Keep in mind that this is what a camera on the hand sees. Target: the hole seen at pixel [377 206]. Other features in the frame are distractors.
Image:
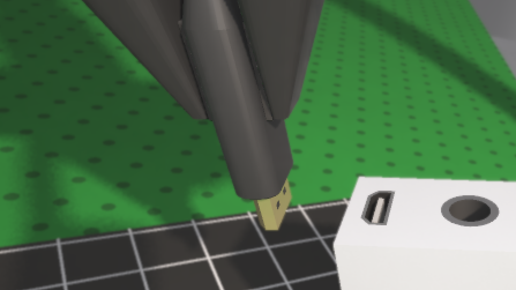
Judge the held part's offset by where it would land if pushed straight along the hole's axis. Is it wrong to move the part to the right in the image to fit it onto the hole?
No
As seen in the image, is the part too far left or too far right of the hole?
Too far left
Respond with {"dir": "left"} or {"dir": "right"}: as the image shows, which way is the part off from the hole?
{"dir": "left"}
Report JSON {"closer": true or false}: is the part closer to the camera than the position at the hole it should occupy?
{"closer": true}
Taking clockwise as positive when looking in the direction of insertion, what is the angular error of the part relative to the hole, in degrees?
-4°
